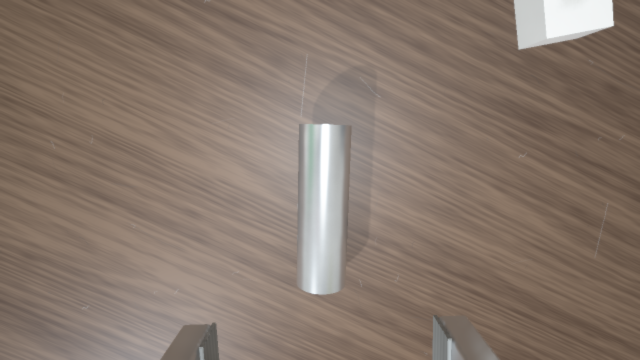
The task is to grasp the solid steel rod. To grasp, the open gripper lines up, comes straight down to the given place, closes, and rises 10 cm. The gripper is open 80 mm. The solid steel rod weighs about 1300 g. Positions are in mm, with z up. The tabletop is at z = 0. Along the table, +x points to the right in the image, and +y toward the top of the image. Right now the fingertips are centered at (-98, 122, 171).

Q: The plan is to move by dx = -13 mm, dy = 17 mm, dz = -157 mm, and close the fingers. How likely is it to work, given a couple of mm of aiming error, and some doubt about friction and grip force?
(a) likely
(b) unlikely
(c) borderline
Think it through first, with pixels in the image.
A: Open fingertips: (256, 206) and (354, 203)
Their height above the table: 14 mm
Way in: clear.
The fingers overlap it by 26 mm from their tips.
Width at the pads: 40 mm
Once gripped, the pads press on it head-on.
Weight: about 1300 g
Center of mass: (323, 206), 1 mm horizontally from the middle of where it's gripped
The pads can hold that.
Answer: a

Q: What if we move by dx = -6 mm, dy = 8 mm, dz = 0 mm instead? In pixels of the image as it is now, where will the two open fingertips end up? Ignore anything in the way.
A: (201, 326) and (417, 319)

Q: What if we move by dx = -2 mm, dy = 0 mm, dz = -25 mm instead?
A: (229, 309) and (408, 303)
